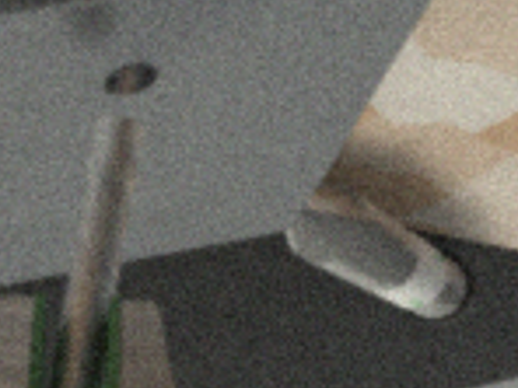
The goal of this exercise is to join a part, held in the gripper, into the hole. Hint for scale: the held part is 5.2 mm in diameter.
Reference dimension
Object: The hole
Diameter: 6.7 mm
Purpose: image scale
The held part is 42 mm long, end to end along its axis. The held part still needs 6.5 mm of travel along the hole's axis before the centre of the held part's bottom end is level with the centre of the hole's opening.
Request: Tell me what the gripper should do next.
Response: Tilt the part's back end 21° to the right and 4° further from the camera, pivoting on its tip. Move the part 2.5 mm to the right and 2.2 mm further from the camera. Then guide it straight in.
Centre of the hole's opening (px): (131, 80)
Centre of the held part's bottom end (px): (120, 127)
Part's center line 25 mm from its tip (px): (82, 341)
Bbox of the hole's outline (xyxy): [102, 63, 159, 95]
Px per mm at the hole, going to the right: 8.8
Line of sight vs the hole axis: 61°
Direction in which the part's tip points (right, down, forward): [0.17, -0.95, 0.26]
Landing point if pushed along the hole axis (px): (107, 76)
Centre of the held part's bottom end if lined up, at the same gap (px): (143, 130)
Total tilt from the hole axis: 22°
